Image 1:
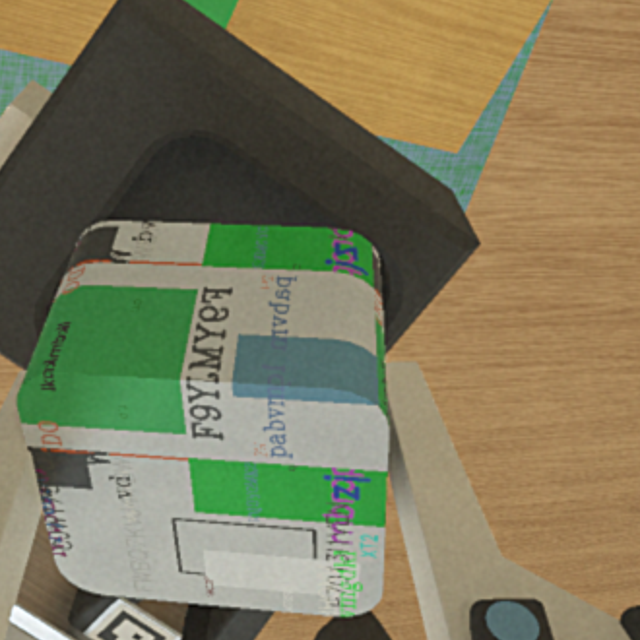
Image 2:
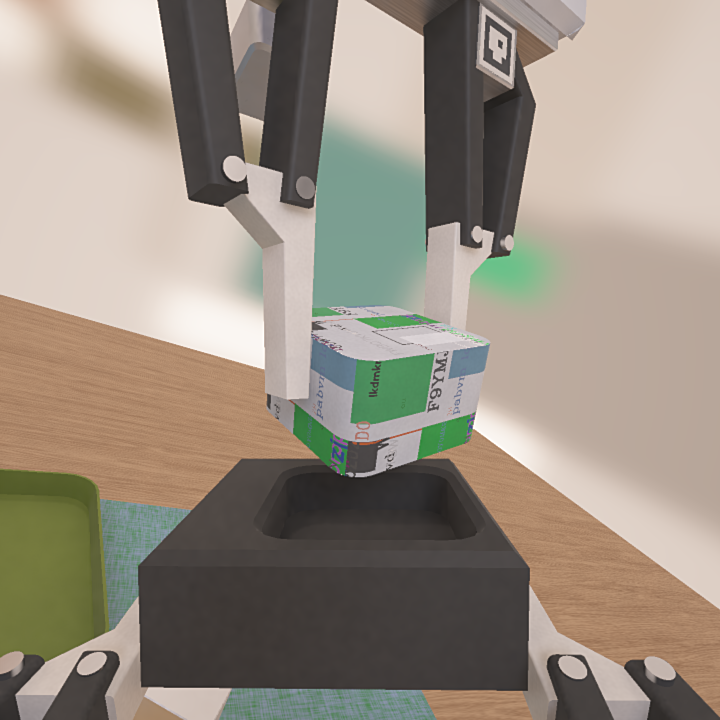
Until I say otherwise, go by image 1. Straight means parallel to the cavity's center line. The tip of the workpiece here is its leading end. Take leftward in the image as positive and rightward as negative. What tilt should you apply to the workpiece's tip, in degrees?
2°
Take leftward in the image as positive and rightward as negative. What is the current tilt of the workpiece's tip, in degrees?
-2°
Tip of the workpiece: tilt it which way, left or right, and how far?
2° to the left
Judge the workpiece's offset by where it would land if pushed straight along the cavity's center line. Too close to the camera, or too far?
Too close.
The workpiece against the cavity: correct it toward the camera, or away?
away
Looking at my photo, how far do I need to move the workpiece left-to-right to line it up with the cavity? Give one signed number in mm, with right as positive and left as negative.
-3.0 mm
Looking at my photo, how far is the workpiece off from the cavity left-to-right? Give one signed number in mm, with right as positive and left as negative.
+3.0 mm
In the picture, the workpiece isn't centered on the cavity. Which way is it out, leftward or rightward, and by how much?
Rightward, 3.0 mm
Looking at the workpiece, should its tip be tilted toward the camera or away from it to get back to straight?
away
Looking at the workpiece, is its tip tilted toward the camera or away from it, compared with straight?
toward
